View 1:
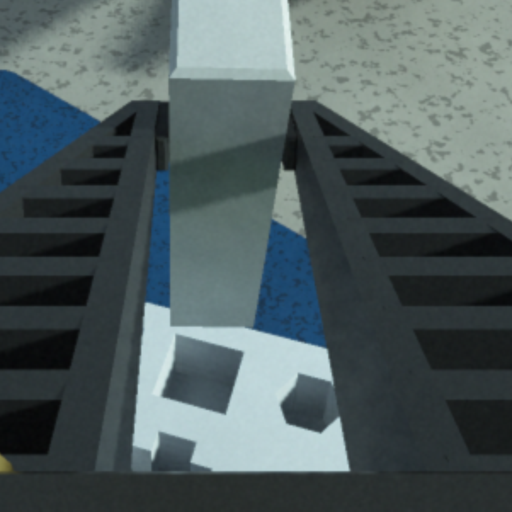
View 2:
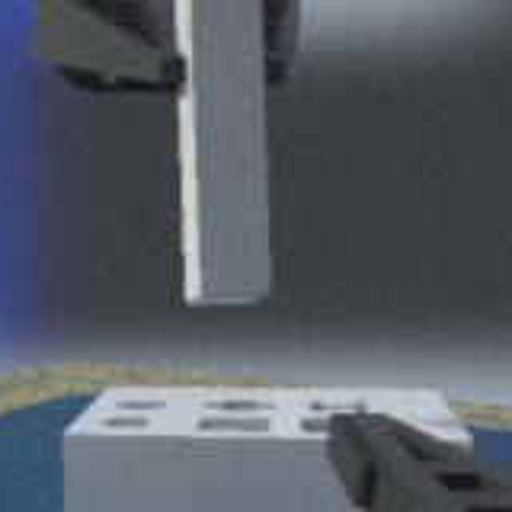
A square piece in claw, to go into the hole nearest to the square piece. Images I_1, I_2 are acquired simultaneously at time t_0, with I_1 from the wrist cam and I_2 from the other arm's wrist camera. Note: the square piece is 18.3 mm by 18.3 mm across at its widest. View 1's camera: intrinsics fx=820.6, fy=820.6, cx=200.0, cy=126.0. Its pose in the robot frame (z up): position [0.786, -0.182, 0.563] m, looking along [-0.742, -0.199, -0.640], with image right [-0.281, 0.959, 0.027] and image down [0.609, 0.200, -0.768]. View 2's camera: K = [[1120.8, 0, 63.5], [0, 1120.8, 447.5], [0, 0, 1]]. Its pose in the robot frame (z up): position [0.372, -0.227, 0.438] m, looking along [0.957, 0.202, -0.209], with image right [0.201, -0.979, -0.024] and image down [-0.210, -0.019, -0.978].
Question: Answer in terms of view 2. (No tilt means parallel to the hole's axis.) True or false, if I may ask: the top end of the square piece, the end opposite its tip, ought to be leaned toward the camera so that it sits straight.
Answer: True

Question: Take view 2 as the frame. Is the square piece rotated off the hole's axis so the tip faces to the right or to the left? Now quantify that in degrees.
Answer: 2° right

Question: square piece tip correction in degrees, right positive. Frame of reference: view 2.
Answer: -2

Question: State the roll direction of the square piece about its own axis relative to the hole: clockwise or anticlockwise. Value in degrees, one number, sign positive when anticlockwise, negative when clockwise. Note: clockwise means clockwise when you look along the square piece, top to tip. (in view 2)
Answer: 16

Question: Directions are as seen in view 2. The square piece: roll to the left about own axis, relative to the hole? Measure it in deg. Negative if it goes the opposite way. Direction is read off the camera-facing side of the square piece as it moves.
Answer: -16
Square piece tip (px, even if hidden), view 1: (211, 292)
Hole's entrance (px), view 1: (199, 372)
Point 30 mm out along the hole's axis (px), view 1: (202, 297)
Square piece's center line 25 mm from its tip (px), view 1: (215, 234)
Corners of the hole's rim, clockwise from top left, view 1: (175, 333), (244, 351), (225, 414), (151, 394)
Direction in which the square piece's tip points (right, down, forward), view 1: [-0.03, 0.63, 0.77]
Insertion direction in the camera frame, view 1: [-0.03, 0.77, 0.64]
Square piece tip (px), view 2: (227, 301)
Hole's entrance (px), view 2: (234, 424)
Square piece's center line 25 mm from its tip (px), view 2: (224, 205)
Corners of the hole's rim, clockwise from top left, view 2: (201, 417), (271, 418), (269, 431), (195, 430)
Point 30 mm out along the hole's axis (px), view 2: (235, 311)
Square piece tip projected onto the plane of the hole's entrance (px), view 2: (226, 424)
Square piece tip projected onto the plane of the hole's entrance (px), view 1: (206, 374)
